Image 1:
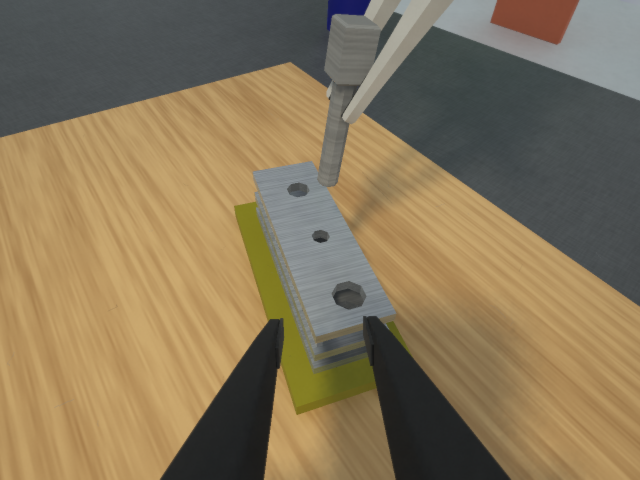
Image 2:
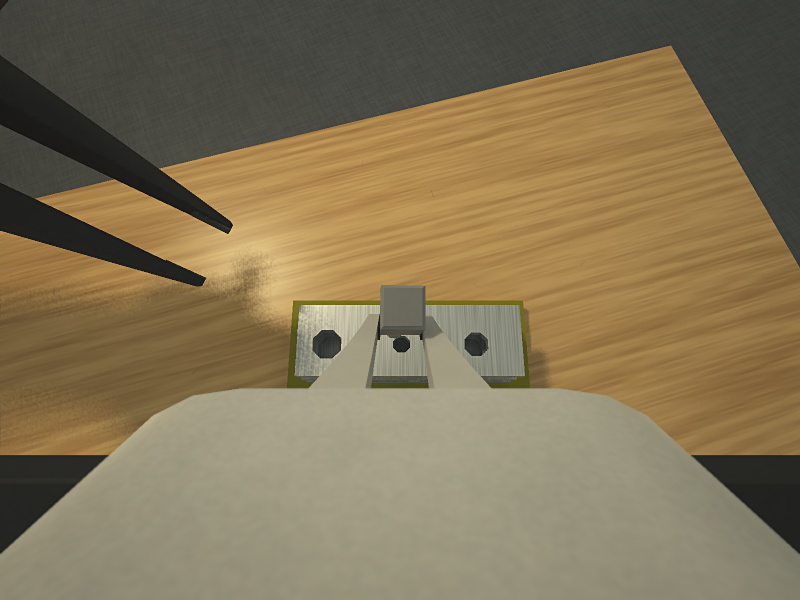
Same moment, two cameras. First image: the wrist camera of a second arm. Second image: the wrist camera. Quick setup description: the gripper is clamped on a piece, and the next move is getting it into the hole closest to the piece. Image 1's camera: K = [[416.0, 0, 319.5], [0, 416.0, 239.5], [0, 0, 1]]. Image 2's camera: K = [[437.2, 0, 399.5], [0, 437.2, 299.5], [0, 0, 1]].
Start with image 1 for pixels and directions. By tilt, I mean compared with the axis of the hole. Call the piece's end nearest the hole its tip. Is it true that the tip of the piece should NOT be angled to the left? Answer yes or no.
yes
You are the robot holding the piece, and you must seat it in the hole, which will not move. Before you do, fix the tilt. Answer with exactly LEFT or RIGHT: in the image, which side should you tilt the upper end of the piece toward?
LEFT
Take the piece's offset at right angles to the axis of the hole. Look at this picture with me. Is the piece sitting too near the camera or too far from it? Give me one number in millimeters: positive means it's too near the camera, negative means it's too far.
+3 mm
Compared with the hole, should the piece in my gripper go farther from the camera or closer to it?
It should go farther from the camera.
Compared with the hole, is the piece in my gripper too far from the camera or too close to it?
It's too close to the camera.
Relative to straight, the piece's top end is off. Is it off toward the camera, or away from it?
away
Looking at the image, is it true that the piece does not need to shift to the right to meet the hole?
Yes
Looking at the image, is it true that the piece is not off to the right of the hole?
No
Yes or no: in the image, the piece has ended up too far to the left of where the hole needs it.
No
